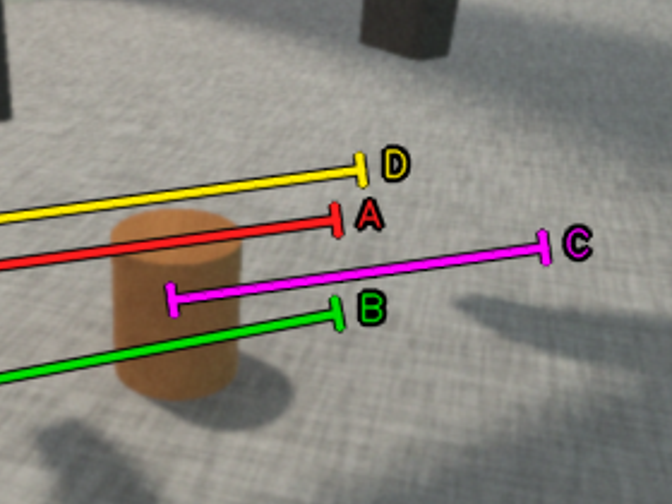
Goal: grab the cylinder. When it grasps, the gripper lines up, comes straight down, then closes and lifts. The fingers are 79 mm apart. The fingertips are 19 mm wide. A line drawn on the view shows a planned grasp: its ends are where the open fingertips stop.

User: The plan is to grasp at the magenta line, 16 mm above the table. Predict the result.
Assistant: A finger hits the cylinder on the way in.
